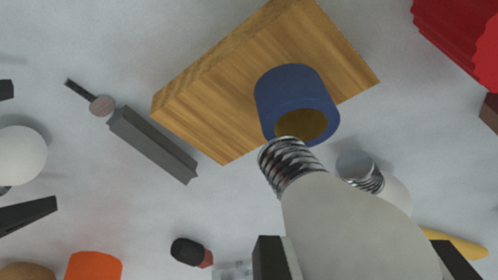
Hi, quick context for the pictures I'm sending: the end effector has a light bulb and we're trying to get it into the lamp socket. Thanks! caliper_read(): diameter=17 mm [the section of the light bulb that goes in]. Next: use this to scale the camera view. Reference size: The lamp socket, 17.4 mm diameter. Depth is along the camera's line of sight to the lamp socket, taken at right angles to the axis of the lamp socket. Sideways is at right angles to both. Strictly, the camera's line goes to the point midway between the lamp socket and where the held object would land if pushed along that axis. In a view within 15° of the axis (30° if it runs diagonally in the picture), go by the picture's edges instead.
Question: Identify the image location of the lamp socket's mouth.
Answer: (300, 126)
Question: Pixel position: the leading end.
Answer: (279, 153)
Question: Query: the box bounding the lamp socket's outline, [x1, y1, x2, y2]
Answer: [274, 108, 327, 143]
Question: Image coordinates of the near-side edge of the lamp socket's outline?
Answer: (295, 109)
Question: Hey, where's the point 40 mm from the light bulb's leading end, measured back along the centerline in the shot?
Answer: (367, 274)
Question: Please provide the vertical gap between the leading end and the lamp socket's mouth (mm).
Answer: 7 mm
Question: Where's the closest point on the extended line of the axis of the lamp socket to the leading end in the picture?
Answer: (306, 142)
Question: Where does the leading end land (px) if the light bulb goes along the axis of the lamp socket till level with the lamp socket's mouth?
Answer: (274, 137)
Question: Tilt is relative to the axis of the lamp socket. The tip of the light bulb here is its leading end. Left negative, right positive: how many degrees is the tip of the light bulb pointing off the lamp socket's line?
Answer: -17°
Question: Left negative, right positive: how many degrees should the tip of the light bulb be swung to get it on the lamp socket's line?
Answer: 17°
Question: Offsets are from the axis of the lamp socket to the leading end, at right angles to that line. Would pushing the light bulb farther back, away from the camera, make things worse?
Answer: Yes
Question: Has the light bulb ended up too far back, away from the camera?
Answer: Yes
